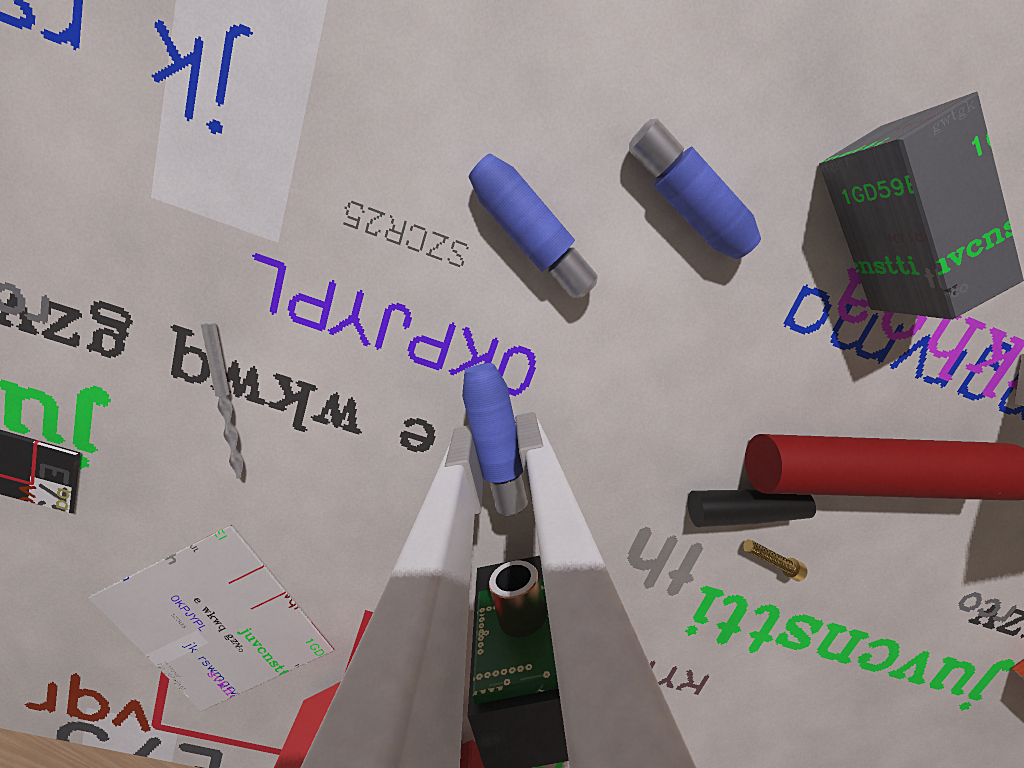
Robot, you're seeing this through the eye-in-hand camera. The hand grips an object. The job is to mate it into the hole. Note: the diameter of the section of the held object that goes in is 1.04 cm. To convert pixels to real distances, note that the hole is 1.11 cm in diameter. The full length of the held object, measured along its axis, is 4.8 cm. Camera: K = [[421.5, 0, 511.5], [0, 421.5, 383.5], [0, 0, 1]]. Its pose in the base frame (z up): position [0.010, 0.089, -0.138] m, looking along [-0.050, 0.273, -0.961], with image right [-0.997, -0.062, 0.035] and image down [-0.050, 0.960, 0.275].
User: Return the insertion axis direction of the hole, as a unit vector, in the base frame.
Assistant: [-0.26, 0.96, 0.00]
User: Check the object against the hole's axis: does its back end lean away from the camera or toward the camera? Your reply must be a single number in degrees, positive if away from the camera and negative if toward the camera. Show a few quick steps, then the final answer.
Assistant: If it were straight, the object would be seen about 58° from end-on
It's seen about 58° from end-on
Its back end leans 58 - 58 = 0°
So: 0
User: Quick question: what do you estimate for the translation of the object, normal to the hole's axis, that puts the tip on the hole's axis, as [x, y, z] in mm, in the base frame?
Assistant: [3.5, 1.0, 11.1]
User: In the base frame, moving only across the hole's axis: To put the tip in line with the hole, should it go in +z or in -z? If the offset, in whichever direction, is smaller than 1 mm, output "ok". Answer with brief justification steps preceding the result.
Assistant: Move right ≈ -4.9 mm, along [-0.96, -0.26, -0.11]
Move away from the camera ≈ -10.7 mm, along [0.11, 0.03, -0.99]
z: -4.9 × -0.11 + -10.7 × -0.99 = 11.1 mm
So: +z
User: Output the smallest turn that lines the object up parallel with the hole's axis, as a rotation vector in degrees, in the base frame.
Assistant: [0, 0, 0]
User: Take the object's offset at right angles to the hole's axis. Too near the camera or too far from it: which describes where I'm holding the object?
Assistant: Too far from it.
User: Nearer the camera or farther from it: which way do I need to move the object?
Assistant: Nearer the camera.
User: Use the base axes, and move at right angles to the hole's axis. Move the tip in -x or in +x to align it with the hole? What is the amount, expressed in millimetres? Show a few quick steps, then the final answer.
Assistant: Move right ≈ -4.9 mm, along [-0.96, -0.26, -0.11]
Move away from the camera ≈ -10.7 mm, along [0.11, 0.03, -0.99]
x: -4.9 × -0.96 + -10.7 × 0.11 = 3.5 mm
So: +x, 3.5 mm
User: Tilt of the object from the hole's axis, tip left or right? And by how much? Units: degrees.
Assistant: 0°
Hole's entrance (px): (513, 577)
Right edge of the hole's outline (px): (530, 572)
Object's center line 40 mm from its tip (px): (485, 393)
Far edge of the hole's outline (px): (510, 565)
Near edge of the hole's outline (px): (515, 590)
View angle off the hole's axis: 50°
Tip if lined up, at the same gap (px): (502, 532)
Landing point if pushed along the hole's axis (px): (522, 551)
